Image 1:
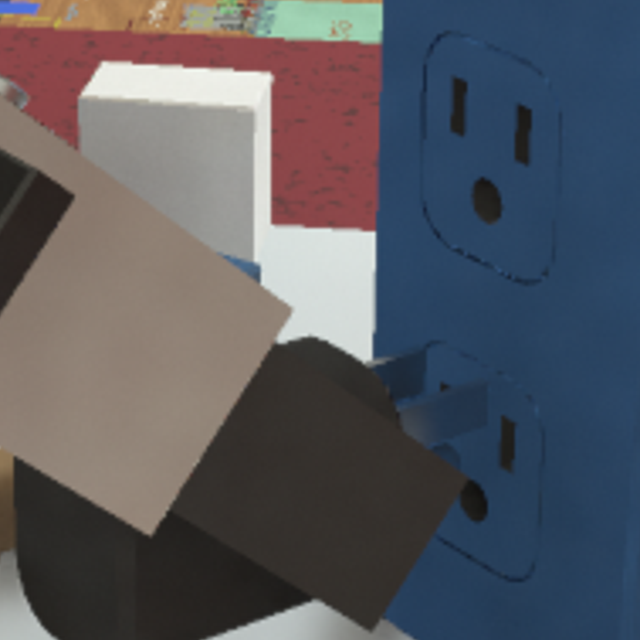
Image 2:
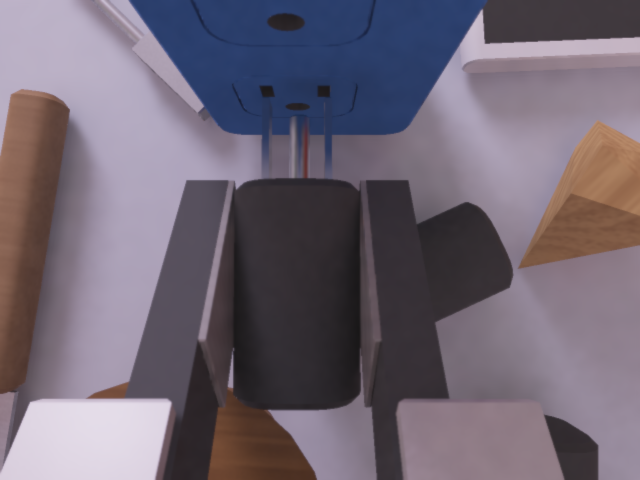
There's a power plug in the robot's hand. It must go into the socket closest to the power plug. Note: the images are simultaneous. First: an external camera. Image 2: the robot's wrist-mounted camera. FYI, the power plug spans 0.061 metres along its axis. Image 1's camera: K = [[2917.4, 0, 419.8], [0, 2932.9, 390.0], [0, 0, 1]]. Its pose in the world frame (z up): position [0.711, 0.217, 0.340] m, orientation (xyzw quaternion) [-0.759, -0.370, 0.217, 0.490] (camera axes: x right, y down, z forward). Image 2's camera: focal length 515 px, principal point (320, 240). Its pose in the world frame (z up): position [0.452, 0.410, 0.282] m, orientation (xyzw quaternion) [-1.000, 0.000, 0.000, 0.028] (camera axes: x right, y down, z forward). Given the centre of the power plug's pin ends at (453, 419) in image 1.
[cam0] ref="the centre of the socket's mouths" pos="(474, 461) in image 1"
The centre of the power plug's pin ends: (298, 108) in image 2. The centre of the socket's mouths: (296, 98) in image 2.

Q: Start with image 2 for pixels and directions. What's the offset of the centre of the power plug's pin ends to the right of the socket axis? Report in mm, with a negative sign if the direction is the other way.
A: 0.5
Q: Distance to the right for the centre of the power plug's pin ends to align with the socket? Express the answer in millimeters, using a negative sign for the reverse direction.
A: -0.5
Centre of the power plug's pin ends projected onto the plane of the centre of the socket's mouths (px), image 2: (298, 86)
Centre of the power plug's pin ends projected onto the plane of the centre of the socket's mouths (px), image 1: (481, 410)
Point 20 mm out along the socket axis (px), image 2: (296, 183)
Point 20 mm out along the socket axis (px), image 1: (358, 501)
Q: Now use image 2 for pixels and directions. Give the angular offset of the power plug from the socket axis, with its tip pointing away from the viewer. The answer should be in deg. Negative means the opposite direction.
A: 0
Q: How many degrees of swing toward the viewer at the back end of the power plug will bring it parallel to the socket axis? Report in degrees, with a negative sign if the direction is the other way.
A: 0
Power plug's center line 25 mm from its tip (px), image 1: (303, 469)
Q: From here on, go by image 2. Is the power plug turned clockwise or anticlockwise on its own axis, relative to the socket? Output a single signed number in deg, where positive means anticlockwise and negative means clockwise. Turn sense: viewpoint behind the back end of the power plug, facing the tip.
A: 0
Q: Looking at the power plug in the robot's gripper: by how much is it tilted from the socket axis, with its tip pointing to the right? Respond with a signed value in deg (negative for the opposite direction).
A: 0
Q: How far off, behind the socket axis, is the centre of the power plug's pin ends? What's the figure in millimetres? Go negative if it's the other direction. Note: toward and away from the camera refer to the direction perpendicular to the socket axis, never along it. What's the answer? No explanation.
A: -8.0
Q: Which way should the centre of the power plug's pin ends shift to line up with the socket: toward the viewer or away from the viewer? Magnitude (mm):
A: 8.0 mm away
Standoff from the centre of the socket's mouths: 4.9 mm
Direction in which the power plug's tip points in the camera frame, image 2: [0.00, -1.00, 0.06]
